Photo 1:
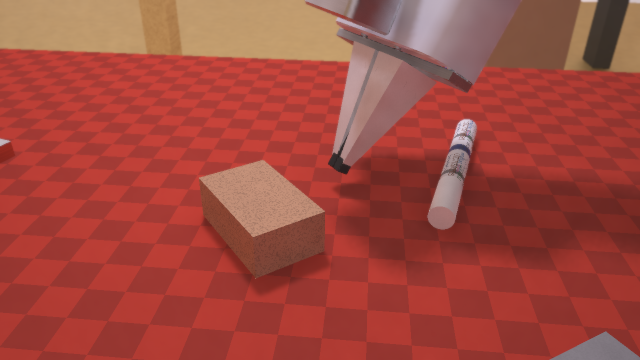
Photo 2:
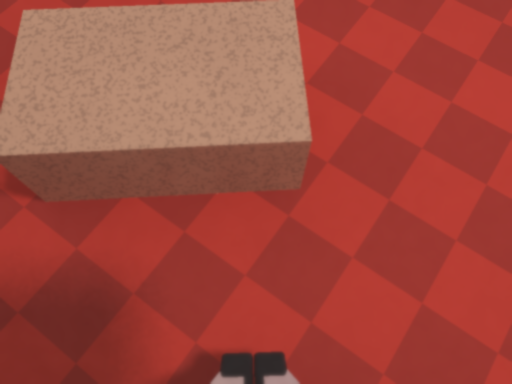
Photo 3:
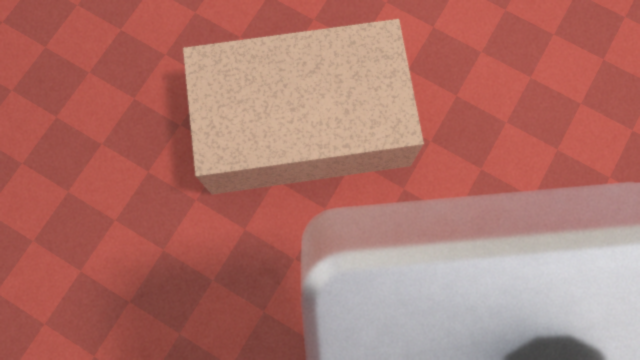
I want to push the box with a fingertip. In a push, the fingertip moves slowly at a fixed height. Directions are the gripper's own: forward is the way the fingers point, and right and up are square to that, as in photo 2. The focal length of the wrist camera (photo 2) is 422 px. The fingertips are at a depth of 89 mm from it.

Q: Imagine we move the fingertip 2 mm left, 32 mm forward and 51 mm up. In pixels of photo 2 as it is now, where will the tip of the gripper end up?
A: [241, 127]

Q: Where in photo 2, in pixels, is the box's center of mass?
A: [167, 103]

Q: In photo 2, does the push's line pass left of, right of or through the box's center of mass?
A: Right of it

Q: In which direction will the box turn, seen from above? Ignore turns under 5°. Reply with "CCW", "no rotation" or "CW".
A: CCW

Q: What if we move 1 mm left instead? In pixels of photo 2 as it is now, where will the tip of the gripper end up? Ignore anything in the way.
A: [247, 372]

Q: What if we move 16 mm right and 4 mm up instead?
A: [328, 353]

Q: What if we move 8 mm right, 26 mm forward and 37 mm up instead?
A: [280, 180]
